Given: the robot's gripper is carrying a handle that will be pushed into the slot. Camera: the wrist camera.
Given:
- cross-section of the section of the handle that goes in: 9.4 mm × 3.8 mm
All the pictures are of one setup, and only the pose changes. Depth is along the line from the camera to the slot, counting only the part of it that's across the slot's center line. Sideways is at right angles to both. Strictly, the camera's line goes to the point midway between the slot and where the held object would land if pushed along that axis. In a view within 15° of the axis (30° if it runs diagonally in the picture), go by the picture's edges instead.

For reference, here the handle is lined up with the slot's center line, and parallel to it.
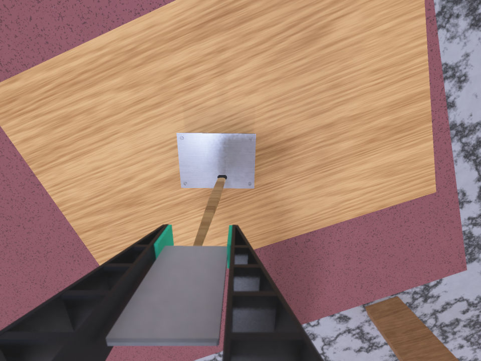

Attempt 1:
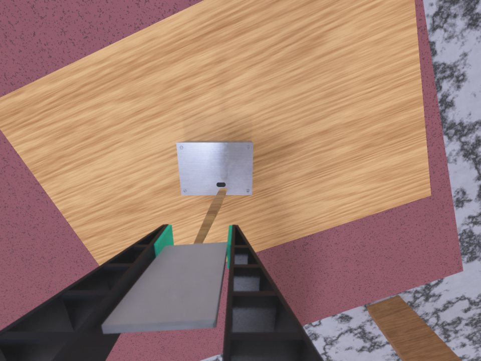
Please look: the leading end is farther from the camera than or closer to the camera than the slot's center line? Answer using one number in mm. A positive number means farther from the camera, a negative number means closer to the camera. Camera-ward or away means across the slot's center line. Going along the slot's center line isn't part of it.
0
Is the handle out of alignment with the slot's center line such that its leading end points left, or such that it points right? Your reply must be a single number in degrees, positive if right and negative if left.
3
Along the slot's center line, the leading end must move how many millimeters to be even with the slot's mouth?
Unclear from this far: probably 0 to 18 mm. A closer look would settle it.

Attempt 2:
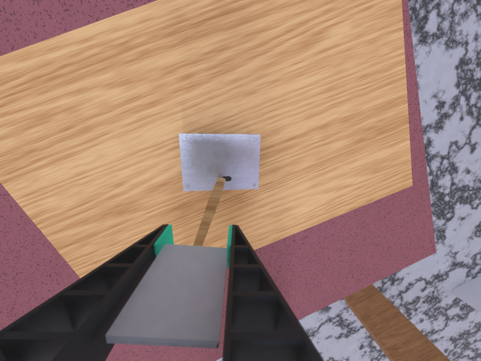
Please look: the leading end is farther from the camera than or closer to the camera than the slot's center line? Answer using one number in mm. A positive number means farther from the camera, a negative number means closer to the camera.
-1
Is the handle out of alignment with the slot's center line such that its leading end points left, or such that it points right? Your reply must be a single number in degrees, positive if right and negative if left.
7
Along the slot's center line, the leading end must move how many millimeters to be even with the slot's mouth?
Unclear from this far: probably 0 to 8 mm. A closer look would settle it.

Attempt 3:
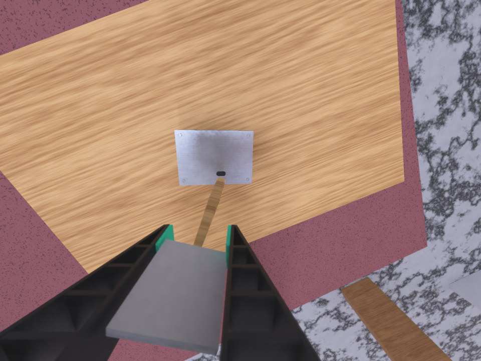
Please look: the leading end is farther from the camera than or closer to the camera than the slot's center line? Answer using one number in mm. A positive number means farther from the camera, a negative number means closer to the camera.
3
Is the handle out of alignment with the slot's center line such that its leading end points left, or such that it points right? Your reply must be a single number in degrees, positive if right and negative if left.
7
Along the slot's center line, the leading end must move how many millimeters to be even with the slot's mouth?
Unclear when looking along the axis: probably 0 to 20 mm. A look from the side would help.

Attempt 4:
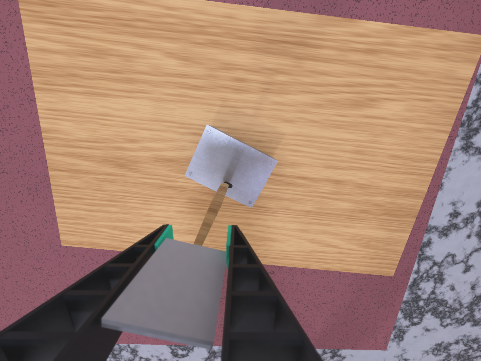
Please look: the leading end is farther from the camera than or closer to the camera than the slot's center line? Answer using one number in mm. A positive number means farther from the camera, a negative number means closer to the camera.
-1
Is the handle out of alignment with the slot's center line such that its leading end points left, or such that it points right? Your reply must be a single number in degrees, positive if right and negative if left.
2
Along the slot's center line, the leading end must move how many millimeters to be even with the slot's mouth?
Unclear from this far: probably 0 to 10 mm. A closer look would settle it.

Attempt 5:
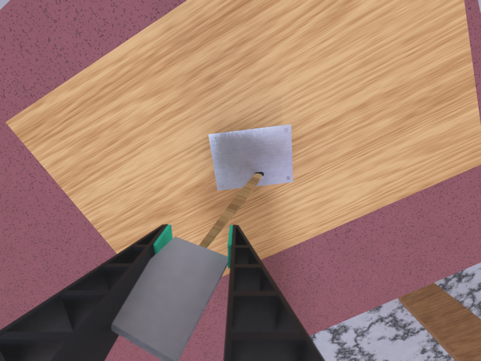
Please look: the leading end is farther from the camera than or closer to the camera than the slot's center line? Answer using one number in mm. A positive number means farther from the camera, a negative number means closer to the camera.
-1
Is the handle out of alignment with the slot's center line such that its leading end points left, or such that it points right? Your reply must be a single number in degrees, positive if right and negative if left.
19
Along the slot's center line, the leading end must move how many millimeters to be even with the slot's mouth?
Unclear from this far: probably 0 to 12 mm. A closer look would settle it.
